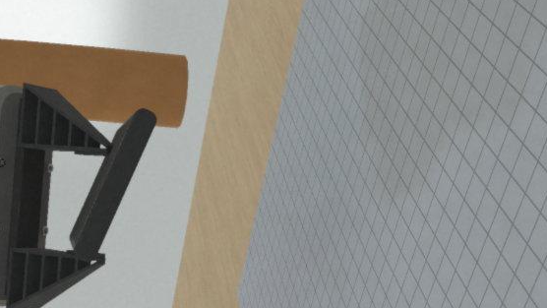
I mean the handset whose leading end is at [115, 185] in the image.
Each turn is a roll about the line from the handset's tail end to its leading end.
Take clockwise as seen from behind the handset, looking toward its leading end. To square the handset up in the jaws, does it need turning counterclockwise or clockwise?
clockwise

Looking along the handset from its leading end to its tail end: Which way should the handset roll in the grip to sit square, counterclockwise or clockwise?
counterclockwise

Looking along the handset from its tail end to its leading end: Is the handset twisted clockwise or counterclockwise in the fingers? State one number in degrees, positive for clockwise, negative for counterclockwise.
-19.6

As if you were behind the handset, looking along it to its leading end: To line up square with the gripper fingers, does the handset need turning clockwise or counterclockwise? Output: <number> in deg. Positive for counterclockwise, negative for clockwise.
-19.6
